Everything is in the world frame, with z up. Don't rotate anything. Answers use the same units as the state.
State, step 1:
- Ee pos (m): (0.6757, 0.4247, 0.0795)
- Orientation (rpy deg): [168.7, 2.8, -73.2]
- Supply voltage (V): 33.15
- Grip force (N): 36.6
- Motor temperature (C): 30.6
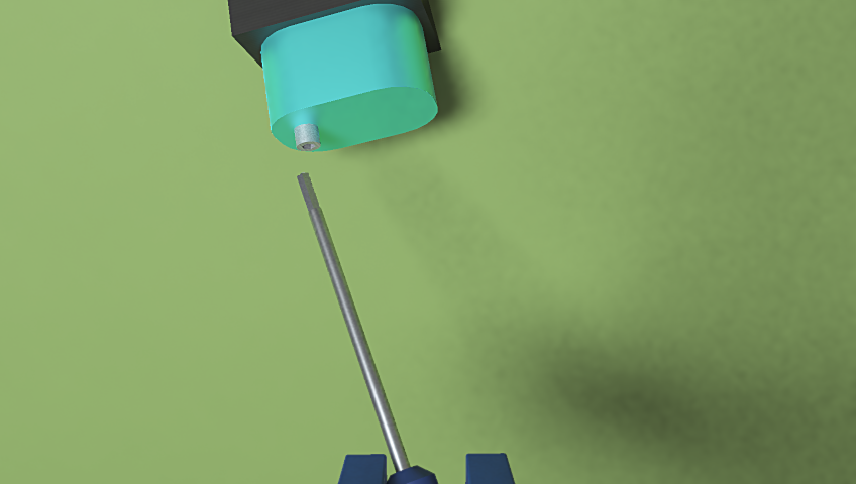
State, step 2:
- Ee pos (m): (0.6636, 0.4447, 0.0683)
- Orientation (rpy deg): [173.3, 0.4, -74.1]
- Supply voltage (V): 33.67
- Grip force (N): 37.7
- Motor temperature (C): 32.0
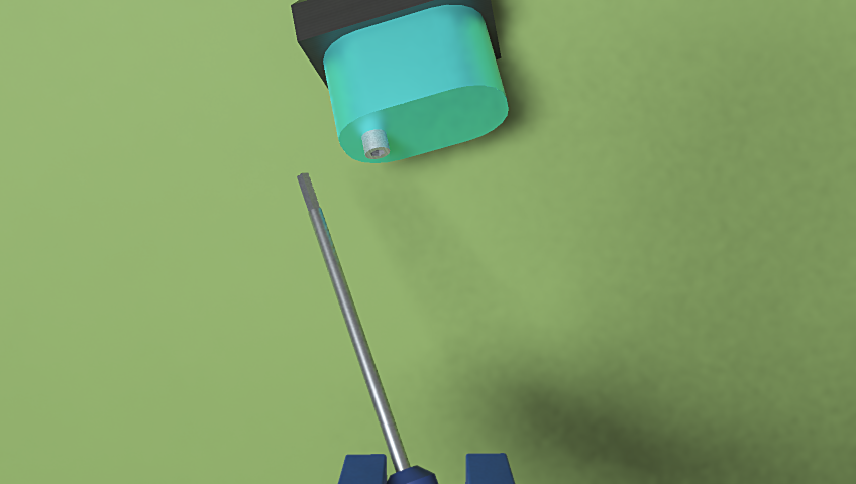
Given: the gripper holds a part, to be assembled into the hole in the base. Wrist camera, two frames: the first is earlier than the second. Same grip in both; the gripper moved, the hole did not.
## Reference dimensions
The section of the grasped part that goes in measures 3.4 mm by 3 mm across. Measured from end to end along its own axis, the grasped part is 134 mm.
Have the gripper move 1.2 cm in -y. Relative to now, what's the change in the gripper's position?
(0.0000, -0.0120, 0.0000)
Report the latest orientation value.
[173.3, 0.4, -74.1]
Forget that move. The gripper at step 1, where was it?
(0.6757, 0.4247, 0.0795)
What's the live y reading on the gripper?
0.4447
